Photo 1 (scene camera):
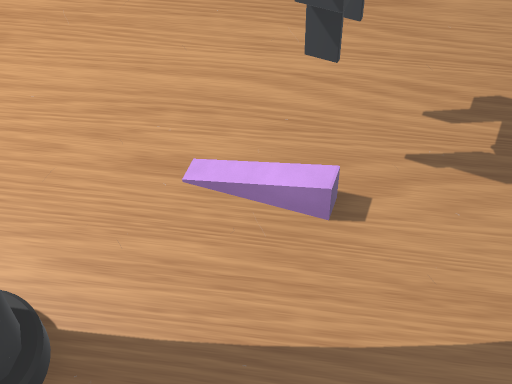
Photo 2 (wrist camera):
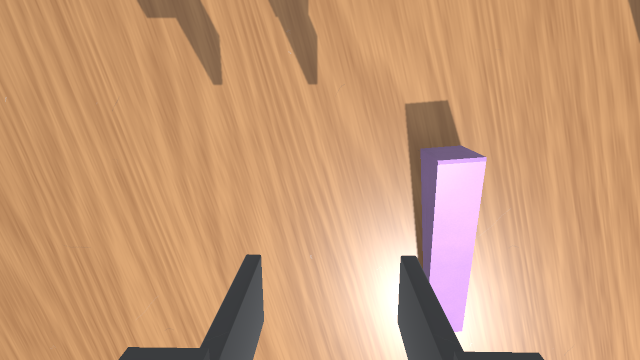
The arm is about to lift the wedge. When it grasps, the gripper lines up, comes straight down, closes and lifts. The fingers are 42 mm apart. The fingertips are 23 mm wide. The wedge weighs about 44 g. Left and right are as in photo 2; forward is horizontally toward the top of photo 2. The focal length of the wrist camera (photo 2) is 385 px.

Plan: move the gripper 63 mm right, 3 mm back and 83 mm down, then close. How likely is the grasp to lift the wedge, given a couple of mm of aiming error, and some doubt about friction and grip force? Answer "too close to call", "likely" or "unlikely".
likely

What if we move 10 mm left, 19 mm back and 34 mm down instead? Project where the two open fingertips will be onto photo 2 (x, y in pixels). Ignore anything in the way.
(254, 287) and (357, 288)

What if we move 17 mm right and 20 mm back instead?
(317, 344) and (448, 346)
